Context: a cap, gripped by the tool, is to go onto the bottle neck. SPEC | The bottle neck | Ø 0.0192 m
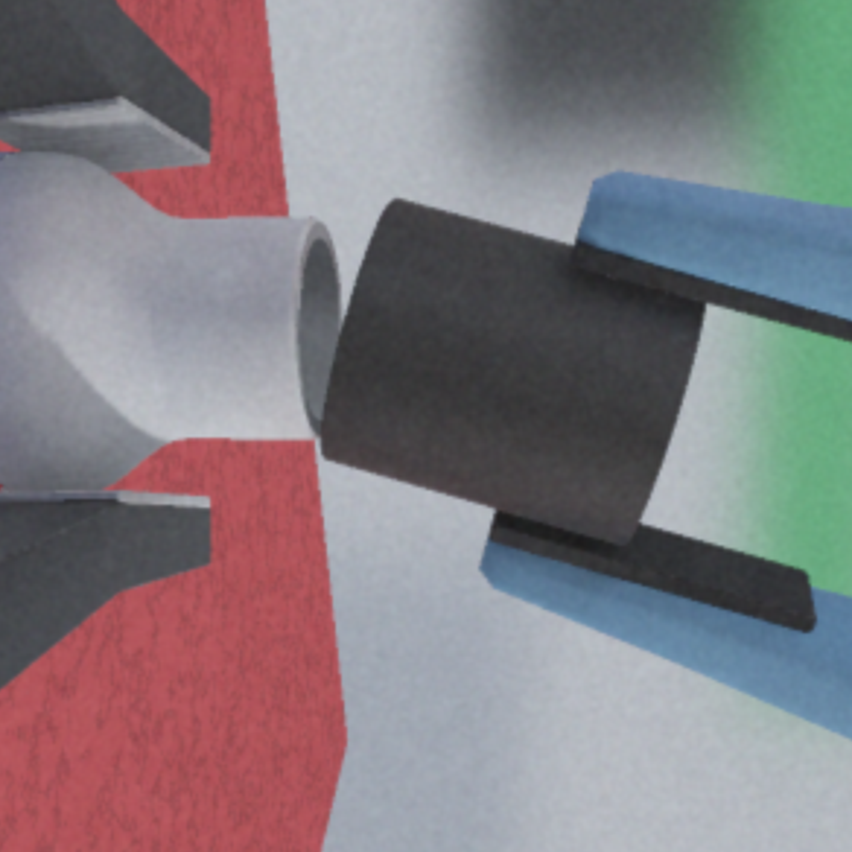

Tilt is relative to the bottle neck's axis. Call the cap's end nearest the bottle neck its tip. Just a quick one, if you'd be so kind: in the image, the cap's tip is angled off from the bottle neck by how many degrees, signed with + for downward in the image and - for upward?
-15°
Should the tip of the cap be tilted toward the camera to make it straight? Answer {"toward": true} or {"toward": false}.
{"toward": false}
